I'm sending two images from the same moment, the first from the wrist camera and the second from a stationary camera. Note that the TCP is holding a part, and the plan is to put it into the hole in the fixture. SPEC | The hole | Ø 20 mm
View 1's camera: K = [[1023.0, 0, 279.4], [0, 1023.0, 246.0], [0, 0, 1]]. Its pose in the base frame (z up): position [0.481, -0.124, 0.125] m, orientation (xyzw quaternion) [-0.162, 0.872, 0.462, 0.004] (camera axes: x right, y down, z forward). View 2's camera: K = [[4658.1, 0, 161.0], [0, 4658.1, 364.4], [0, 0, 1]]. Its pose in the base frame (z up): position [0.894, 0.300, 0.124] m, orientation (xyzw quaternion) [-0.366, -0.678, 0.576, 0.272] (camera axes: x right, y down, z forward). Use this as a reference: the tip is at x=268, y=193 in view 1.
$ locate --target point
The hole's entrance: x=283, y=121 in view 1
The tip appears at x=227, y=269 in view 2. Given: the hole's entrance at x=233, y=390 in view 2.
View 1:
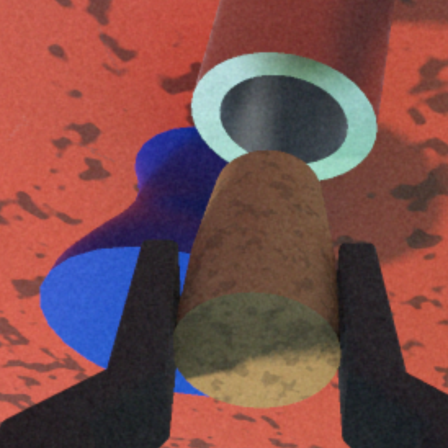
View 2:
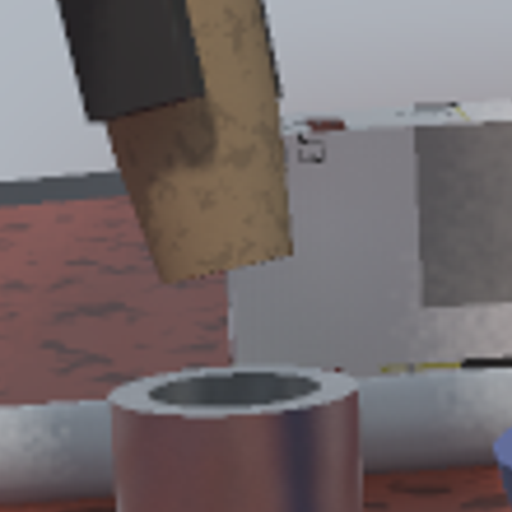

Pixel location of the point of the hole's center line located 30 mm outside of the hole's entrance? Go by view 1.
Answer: x=249, y=282
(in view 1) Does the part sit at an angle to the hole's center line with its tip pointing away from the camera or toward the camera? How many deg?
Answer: Away, 13.7°
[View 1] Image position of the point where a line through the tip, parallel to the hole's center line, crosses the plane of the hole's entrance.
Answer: x=283, y=121
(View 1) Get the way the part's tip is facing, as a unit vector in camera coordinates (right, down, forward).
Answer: [0.04, -0.66, 0.75]
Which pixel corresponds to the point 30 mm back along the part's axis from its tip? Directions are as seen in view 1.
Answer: x=256, y=344
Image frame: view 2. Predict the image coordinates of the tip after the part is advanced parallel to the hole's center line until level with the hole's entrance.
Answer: x=234, y=389
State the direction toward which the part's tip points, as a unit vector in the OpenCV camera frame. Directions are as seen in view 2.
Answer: [0.22, 0.97, 0.01]
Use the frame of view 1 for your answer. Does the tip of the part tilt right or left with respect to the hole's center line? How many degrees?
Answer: Left, 4.6°
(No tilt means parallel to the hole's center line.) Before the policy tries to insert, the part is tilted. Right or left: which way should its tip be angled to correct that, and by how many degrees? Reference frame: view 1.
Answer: Right, 4.6 degrees
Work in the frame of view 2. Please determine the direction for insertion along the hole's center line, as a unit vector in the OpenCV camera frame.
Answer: [0.05, 0.98, 0.19]
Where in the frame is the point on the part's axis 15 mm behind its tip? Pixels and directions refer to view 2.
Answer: x=198, y=142
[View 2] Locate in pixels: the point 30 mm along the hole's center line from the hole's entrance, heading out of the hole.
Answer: x=220, y=133
